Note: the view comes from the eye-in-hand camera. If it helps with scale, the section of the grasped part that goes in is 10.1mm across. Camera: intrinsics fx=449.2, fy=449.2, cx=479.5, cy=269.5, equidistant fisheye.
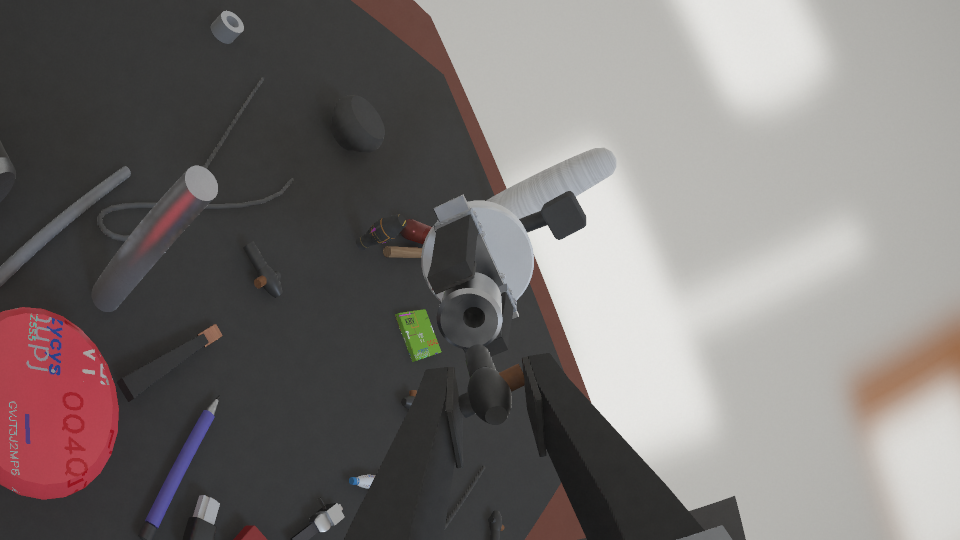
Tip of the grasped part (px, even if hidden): x=477, y=355
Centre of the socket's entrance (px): x=474, y=317
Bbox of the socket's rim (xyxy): [462, 306, 485, 327]
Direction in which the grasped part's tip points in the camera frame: [-0.13, -0.22, 0.97]
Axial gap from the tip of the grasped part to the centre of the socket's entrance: 30.9 mm
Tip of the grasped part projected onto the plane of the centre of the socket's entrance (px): x=479, y=327
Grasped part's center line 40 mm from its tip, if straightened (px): x=472, y=407

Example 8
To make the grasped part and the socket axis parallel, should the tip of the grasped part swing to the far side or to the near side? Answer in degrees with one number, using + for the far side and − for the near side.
-2

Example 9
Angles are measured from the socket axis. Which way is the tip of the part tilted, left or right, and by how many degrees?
Left, 9 degrees

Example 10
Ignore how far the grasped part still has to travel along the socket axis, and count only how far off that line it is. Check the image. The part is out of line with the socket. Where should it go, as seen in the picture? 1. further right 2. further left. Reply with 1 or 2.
2

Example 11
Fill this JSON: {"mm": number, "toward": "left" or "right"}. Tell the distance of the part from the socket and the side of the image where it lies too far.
{"mm": 3.2, "toward": "right"}

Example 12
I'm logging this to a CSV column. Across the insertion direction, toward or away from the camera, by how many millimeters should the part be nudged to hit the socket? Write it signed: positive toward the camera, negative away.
4.8
